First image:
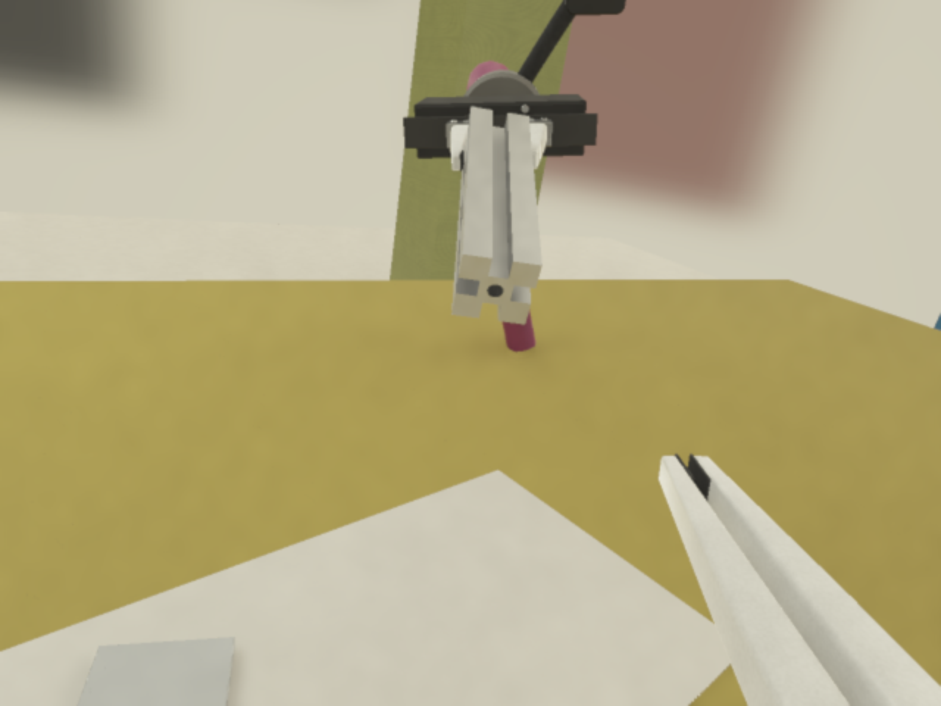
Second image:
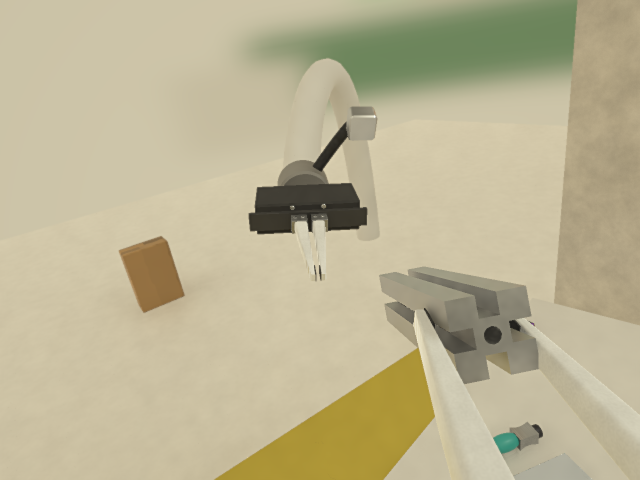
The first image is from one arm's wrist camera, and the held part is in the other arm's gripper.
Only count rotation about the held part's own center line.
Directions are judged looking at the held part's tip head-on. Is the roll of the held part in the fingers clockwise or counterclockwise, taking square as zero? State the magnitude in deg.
clockwise, 11.4°
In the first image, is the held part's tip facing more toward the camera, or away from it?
toward
